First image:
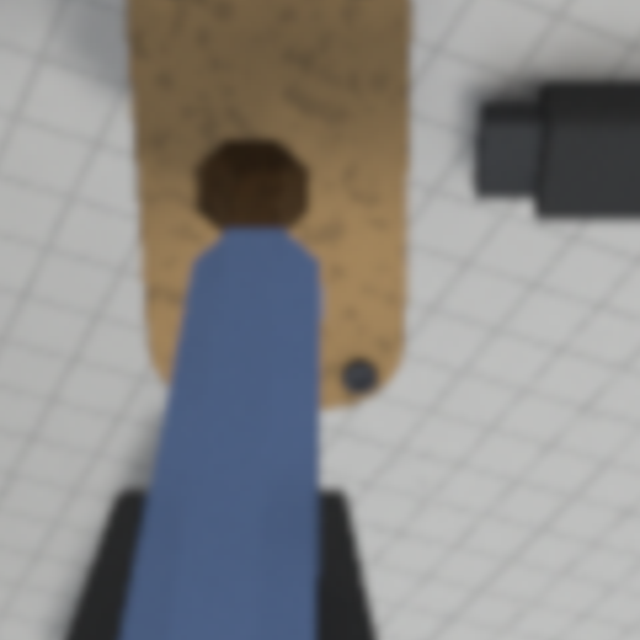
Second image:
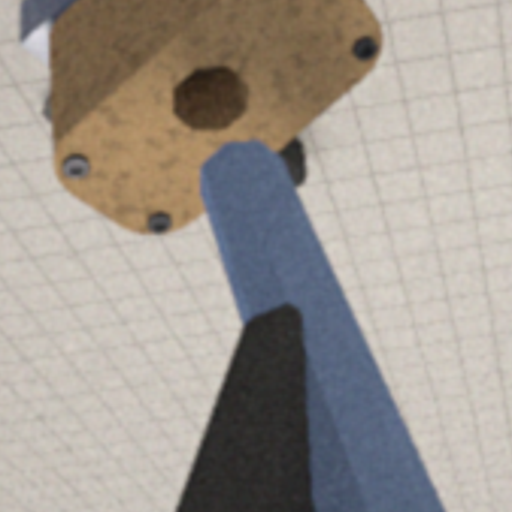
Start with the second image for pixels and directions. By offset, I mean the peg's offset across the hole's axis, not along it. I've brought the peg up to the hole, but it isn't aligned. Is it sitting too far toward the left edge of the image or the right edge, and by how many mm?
The right edge, 1 mm
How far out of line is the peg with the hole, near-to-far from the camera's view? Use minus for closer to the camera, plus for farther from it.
+2 mm
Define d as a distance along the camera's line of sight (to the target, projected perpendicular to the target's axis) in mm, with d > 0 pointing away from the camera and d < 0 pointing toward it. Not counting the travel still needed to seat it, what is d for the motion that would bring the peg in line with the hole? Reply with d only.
-2
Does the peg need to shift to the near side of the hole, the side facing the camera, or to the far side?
near
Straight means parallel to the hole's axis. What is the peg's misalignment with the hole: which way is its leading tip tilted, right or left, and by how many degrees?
Left, 2 degrees
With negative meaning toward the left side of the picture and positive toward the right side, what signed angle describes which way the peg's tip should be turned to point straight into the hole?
+2°
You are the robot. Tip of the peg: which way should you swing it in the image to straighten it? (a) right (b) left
a
